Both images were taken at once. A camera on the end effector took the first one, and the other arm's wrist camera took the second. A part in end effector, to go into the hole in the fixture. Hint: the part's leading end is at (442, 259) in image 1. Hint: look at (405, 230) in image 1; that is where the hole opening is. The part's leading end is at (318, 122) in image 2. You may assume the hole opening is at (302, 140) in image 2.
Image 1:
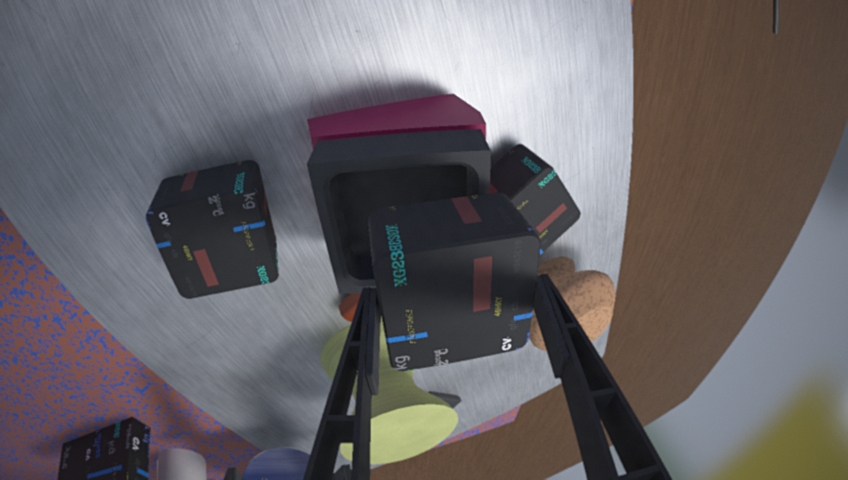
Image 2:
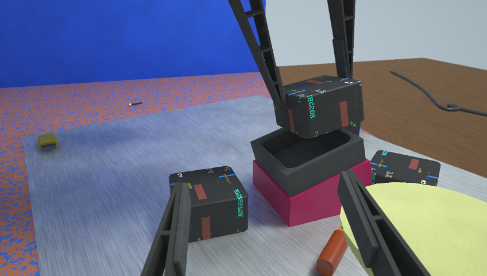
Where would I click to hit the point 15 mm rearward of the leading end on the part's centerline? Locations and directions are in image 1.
(451, 283)
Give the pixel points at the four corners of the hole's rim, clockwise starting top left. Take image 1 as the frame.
(325, 176), (474, 165), (471, 275), (349, 283)
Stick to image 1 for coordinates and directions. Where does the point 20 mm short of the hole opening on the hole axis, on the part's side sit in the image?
(405, 264)
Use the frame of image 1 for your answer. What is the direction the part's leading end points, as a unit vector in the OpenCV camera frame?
[-0.17, -0.50, 0.85]
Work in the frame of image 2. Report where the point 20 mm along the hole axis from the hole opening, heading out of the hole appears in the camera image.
(297, 118)
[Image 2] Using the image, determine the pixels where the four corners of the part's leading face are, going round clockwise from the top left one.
(276, 124), (327, 109), (365, 120), (306, 139)
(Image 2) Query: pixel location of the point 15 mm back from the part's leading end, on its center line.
(315, 104)
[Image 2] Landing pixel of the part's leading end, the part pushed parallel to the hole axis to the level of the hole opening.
(320, 136)
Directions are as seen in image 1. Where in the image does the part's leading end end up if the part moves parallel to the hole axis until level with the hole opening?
(440, 239)
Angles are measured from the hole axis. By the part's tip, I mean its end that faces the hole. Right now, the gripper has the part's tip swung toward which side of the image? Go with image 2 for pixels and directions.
Left
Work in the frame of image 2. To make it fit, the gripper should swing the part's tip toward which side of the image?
Right
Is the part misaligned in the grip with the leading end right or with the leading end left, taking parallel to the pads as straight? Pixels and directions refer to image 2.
left
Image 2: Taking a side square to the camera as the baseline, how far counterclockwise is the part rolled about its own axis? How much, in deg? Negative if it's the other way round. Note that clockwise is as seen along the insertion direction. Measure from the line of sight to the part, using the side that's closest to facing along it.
30
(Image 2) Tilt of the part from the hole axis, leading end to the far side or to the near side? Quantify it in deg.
near side, 9°
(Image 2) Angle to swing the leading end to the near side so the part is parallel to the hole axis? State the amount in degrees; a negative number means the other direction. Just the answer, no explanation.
-9
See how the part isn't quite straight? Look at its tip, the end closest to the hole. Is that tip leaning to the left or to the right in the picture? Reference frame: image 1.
Left
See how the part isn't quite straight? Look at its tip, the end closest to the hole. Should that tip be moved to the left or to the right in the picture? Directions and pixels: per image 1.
Right
